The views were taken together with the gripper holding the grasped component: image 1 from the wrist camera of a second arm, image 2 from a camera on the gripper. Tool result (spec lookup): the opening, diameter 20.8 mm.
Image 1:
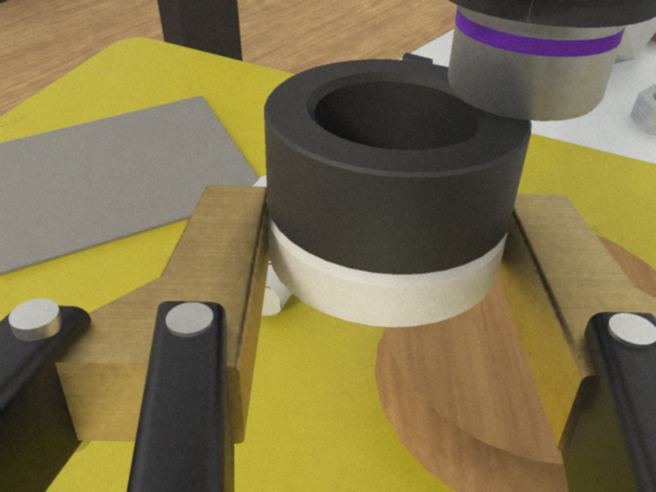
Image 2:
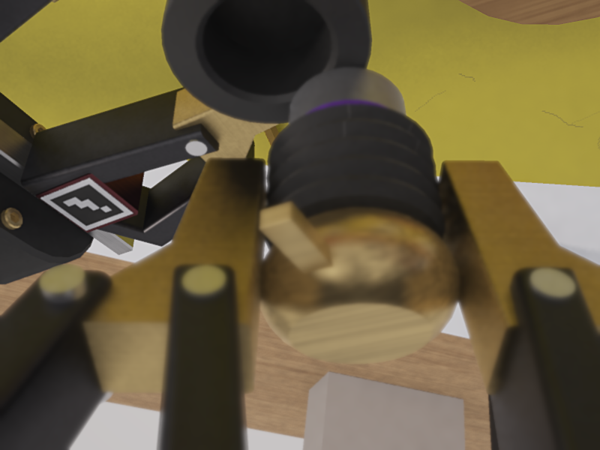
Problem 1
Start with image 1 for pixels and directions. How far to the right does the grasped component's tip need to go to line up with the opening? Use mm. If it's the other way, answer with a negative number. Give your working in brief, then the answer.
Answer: Tip at (522, 89), opening at (396, 106)
Gap along the axis ≈ 0.2 mm
Pushed straight in, it lands at (522, 90)
Its miss has a component of 121.7 px to the right
Scale that way ≈ 7.81 px/mm
Offset = 121.7 / 7.81 = 15.6 mm
Answer: -15.6
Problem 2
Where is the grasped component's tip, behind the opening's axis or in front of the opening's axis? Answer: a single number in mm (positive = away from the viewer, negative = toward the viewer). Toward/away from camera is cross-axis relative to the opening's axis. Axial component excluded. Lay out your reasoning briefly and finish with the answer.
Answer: Image 1: tip at (522, 89), opening at (396, 106)
Image 2: tip at (346, 110), opening at (267, 51)
Let g be the gap along the axis, d the offset away from image 1's camera, and s the offset to the right in image 1
s ≈ 15.6 mm
In image 1 it looks 3.6 mm out along the axis: 0.91 g + 0.41 d - 0.04 s = 3.6
In image 2 it looks 14.5 mm across the axis (right is positive): 0.94 d + 0.33 s = 14.5
Solving: g = 0.2 mm, d = 9.9 mm
Answer: 9.9
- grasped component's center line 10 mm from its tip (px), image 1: (539, 13)
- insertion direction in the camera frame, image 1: [-0.03, 0.80, 0.60]
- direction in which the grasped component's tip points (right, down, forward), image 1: [-0.03, 0.80, 0.60]
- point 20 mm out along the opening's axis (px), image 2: (262, 144)
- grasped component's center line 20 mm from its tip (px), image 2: (351, 199)
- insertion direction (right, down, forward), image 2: [0.00, -0.82, 0.57]
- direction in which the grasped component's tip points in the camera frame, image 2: [0.00, -0.82, 0.57]
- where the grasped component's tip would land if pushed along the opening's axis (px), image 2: (346, 109)
